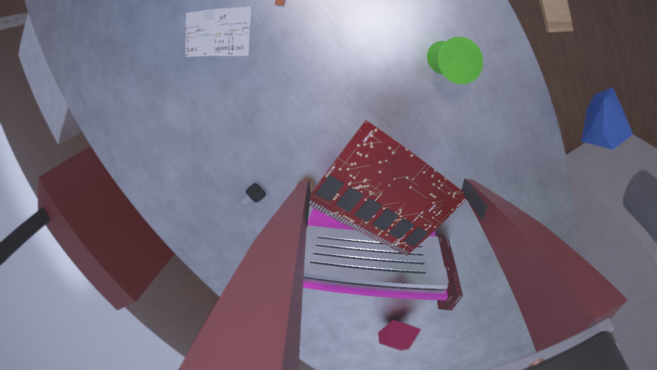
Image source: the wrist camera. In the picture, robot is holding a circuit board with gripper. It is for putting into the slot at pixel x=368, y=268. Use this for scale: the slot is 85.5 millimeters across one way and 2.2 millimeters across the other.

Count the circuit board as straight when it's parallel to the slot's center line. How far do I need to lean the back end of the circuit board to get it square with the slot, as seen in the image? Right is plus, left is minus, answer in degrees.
-34°
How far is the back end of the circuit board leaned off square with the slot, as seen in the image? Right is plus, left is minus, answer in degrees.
34°
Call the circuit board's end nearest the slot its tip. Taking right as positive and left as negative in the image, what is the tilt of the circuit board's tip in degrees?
-34°
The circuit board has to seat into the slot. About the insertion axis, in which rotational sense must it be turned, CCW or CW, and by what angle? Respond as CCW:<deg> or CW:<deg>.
CW:11
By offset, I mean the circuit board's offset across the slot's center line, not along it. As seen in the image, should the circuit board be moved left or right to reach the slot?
Right
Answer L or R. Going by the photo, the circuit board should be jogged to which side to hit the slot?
R
